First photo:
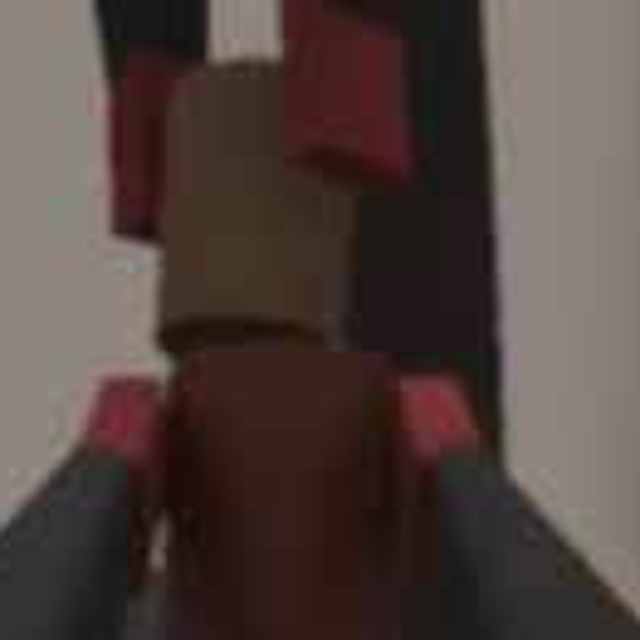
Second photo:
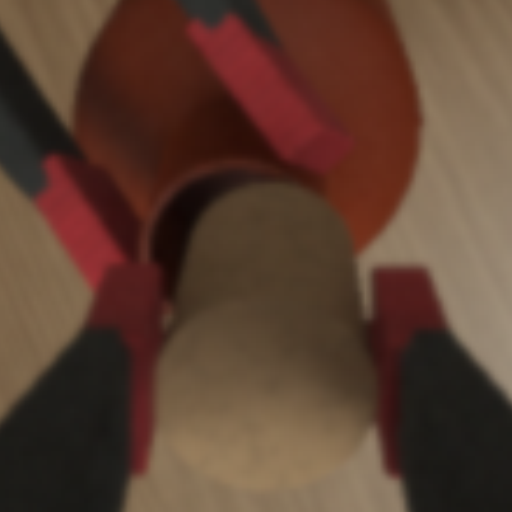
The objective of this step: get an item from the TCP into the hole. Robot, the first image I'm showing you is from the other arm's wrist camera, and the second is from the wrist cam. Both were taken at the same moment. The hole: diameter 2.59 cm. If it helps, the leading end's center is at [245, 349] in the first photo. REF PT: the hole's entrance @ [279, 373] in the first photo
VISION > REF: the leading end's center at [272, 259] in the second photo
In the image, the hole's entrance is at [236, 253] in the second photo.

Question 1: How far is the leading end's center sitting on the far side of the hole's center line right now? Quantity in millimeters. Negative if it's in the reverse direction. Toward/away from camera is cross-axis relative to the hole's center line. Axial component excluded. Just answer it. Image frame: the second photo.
-1.1
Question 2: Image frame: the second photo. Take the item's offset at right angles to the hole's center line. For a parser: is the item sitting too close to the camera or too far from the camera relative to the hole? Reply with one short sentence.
It is too close to the camera.
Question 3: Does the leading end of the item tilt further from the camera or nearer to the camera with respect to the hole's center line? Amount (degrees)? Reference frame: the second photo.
5° nearer
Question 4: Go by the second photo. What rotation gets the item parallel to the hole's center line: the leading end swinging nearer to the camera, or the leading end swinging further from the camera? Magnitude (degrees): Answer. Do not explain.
5° further
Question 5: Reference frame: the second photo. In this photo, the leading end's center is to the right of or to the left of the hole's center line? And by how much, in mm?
5.3 mm right
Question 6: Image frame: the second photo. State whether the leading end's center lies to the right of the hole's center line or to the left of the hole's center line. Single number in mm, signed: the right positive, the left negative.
5.3
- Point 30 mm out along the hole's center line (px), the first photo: [279, 158]
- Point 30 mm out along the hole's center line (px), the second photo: [227, 342]
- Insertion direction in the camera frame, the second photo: [-0.01, -0.31, 0.95]
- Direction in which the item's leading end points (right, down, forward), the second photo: [0.00, -0.39, 0.92]
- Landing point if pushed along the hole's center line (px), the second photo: [272, 248]
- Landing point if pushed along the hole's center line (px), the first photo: [245, 380]
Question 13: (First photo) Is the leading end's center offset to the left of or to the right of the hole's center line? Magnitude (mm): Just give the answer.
4.4 mm left
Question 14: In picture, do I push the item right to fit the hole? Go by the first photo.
Yes
